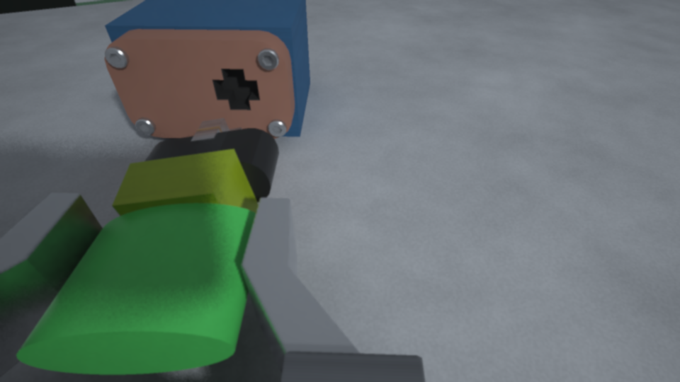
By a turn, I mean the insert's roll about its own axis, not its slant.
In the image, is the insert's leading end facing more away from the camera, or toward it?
away
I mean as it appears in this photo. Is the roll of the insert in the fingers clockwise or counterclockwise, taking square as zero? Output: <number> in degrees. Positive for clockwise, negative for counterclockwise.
-10
